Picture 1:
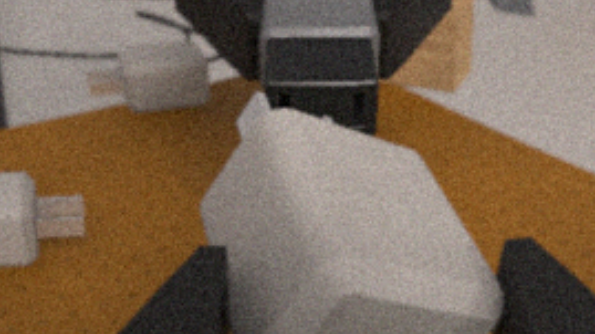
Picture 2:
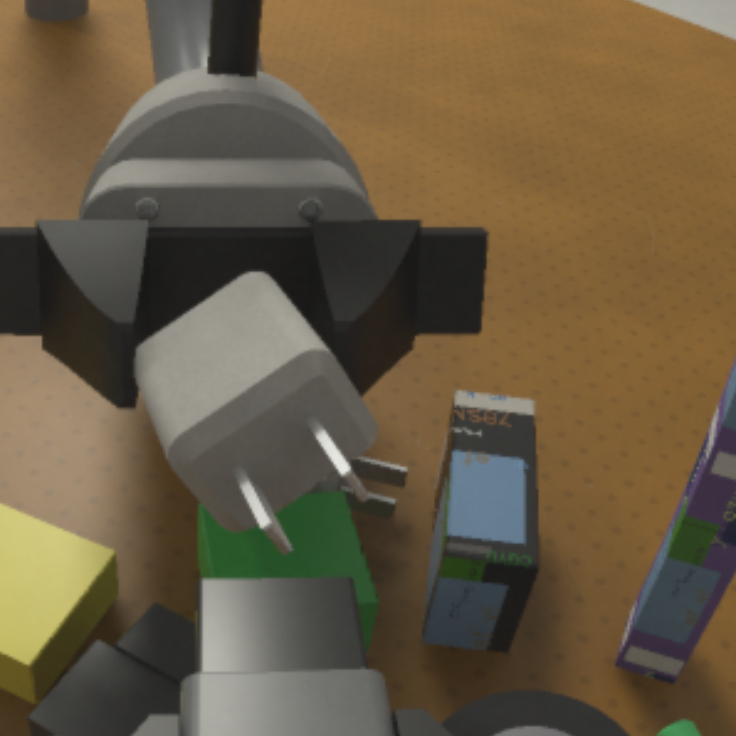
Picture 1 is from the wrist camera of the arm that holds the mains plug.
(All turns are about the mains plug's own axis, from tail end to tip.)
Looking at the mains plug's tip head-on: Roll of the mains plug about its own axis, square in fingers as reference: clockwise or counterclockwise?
Counterclockwise
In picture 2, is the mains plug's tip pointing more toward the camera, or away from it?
Toward
